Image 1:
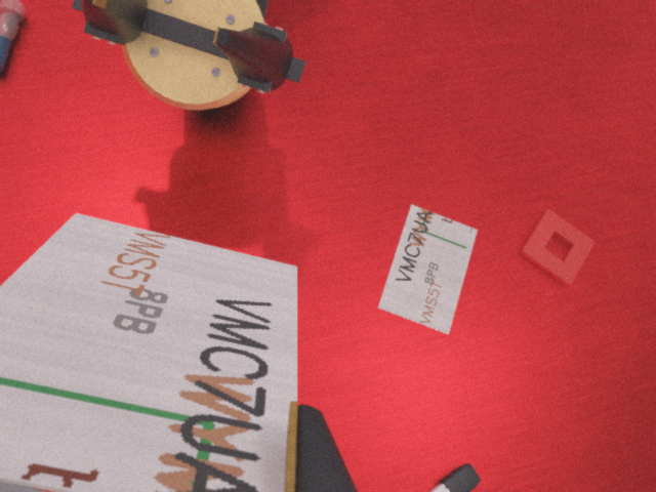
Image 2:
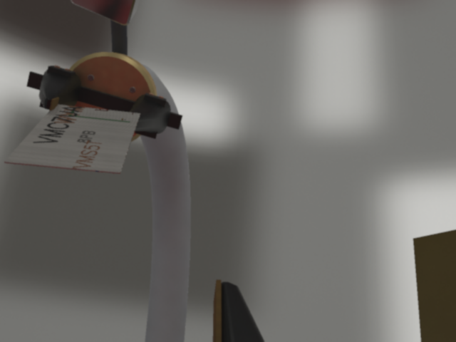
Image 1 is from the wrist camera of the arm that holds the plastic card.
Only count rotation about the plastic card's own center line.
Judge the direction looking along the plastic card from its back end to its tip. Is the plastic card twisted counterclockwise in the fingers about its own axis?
no
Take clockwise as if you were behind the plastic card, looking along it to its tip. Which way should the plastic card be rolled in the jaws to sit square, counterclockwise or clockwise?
counterclockwise
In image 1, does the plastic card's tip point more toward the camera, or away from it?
away
